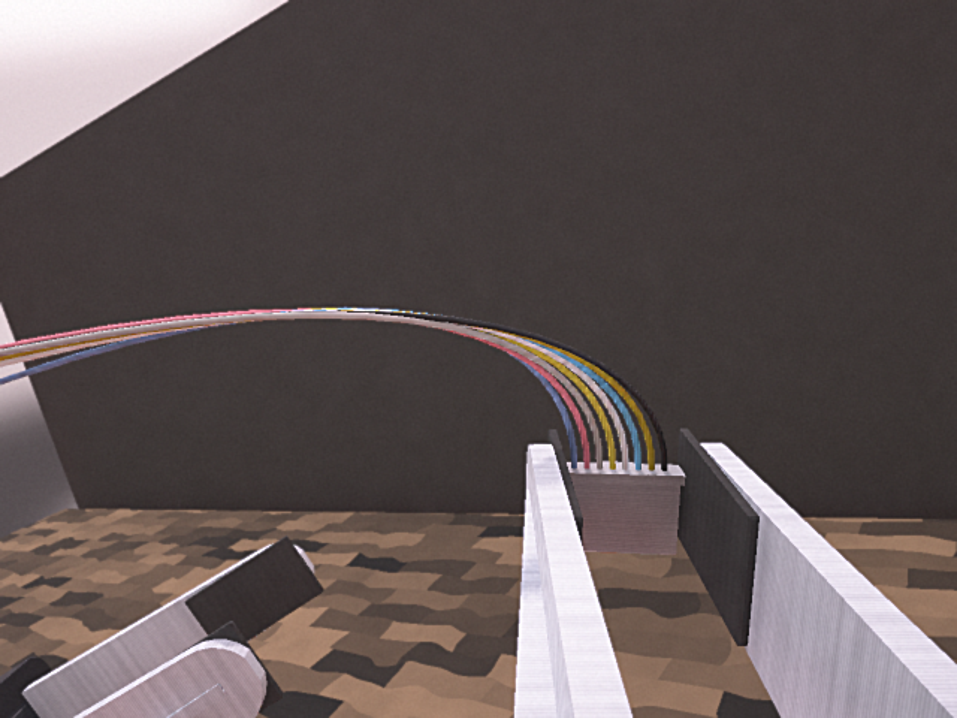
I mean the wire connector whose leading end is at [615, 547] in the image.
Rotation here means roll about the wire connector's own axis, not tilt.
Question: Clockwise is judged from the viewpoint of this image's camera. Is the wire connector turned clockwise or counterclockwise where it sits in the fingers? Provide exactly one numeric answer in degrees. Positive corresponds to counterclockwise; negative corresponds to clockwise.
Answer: -5
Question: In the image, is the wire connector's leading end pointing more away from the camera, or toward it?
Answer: Away
